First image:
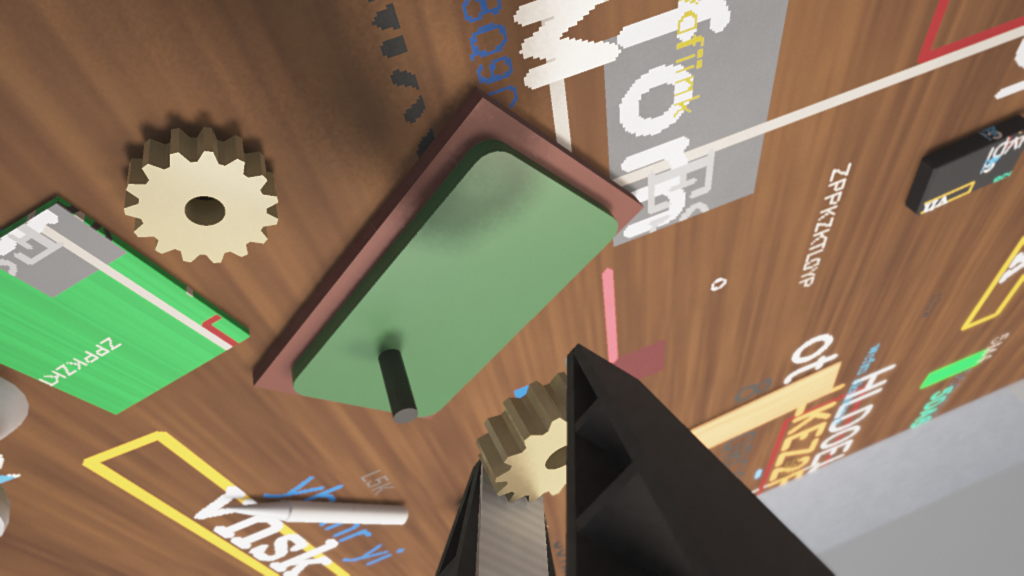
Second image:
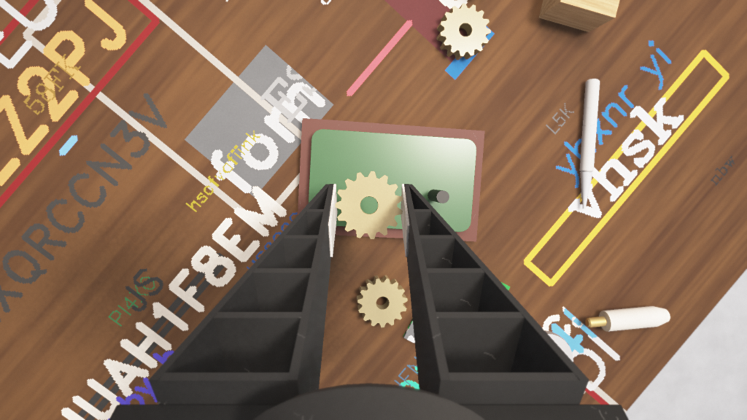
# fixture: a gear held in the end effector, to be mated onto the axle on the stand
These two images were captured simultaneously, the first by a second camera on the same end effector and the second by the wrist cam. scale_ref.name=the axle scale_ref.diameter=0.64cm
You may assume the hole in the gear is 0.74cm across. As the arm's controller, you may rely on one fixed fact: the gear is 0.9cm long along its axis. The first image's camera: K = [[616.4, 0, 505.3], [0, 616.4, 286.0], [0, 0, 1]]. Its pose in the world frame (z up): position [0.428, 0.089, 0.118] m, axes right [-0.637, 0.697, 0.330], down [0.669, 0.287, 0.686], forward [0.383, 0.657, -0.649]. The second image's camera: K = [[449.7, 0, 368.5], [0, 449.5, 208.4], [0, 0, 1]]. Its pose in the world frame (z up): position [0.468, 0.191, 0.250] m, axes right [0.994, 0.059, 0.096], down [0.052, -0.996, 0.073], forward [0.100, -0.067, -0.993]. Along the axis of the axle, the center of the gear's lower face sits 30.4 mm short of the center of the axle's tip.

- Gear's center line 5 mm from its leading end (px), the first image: (553, 441)
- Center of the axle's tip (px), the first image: (405, 416)
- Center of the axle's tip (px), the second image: (443, 196)
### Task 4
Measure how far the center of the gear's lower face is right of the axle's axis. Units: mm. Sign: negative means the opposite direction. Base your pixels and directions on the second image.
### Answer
-40.0
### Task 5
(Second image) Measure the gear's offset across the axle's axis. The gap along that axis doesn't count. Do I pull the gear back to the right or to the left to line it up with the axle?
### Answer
right
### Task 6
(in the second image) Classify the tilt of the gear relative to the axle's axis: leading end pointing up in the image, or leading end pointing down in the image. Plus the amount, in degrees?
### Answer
Down, 3 degrees
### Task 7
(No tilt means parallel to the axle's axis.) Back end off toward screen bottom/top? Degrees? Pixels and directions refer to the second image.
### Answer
Toward screen top, 3°
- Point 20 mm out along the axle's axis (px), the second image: (454, 198)
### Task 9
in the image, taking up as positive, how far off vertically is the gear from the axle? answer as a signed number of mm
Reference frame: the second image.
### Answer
-1.9 mm
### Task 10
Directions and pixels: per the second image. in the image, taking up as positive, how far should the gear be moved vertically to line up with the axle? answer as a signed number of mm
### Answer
+1.9 mm
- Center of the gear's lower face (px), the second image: (369, 205)
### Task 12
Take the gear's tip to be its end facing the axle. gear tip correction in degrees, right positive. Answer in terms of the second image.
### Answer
-6
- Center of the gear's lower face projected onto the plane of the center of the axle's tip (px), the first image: (491, 310)
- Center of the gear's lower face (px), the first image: (541, 420)
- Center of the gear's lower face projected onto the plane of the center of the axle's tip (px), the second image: (363, 201)
